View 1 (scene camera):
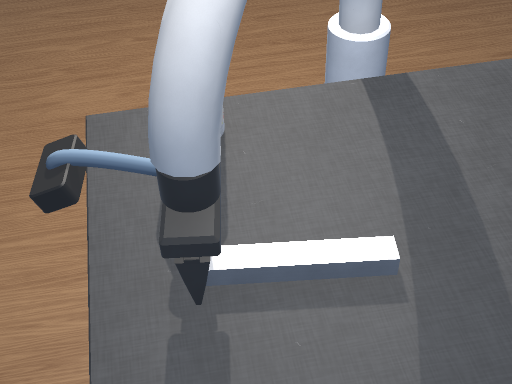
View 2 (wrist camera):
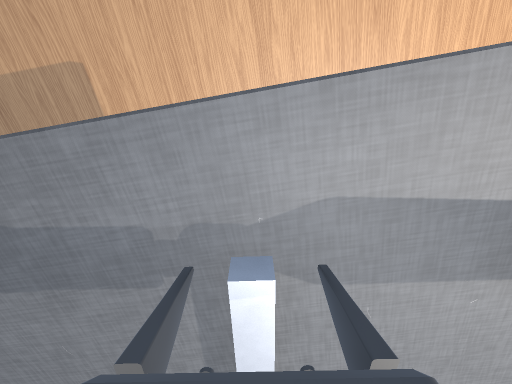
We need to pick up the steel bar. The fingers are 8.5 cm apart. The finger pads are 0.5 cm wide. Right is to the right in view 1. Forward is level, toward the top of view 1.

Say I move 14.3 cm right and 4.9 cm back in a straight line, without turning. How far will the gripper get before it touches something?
About 8.1 cm
